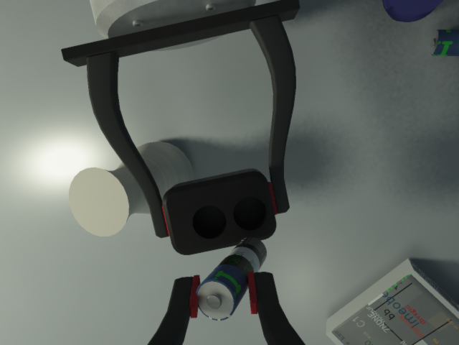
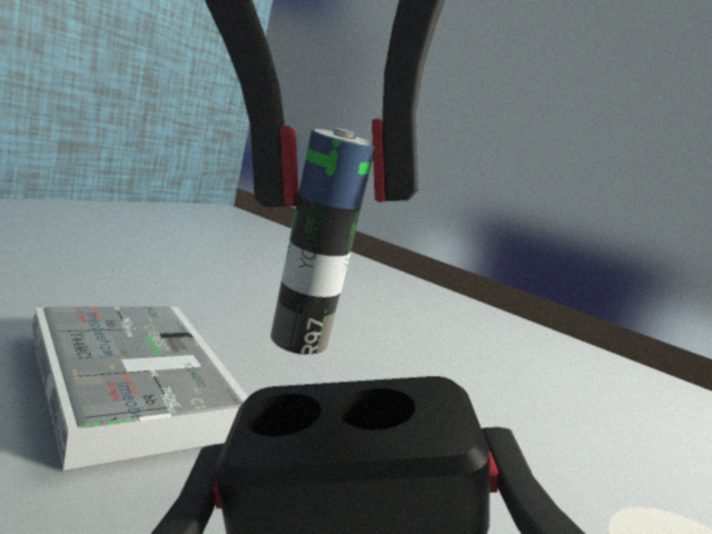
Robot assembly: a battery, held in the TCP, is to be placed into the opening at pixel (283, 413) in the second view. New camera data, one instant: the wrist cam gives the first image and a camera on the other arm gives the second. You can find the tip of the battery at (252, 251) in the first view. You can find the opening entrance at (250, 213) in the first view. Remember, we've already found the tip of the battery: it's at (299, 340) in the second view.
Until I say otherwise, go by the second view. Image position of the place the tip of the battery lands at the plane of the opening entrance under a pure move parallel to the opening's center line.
(303, 378)
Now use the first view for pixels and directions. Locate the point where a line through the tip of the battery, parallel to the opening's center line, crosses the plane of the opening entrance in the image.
(250, 244)
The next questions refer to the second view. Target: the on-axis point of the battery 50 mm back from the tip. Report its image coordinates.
(343, 136)
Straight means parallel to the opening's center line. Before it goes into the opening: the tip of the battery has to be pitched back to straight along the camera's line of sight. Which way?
Toward the lens
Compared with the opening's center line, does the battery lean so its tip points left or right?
left
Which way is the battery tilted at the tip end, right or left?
Left
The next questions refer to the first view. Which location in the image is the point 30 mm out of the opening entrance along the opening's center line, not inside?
(254, 229)
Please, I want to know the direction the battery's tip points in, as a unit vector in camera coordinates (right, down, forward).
[0.31, -0.10, 0.95]
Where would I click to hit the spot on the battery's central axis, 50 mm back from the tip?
(215, 300)
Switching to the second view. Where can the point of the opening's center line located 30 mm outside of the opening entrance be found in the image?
(266, 285)
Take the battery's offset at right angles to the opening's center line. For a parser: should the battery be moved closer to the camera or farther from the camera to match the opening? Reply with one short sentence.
It should be moved closer to the camera.
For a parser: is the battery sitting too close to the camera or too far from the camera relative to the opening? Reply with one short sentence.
It is too far from the camera.
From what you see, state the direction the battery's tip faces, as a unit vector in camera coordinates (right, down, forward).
[-0.23, 0.92, 0.33]
